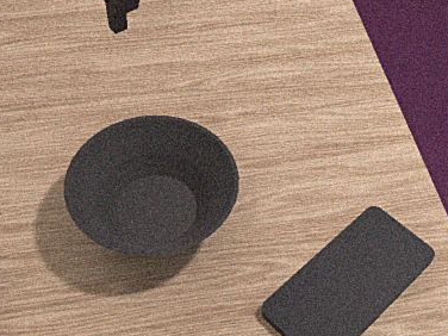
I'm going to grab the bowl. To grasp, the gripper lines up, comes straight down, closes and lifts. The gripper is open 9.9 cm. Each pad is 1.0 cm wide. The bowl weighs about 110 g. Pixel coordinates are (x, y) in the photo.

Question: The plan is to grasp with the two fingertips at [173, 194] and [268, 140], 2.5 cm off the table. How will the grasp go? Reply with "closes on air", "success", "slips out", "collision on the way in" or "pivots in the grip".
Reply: pivots in the grip
